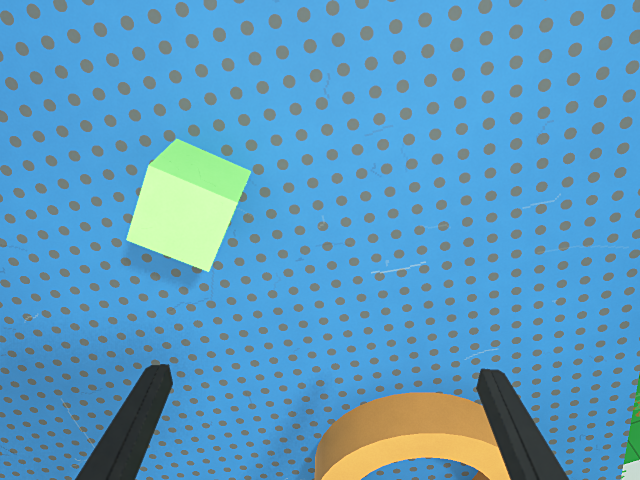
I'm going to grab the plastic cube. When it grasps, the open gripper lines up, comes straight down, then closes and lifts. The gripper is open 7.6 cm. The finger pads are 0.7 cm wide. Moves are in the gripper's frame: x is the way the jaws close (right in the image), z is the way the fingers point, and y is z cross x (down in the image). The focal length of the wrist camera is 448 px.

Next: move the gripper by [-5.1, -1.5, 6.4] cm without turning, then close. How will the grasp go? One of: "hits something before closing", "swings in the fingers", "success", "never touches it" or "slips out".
success
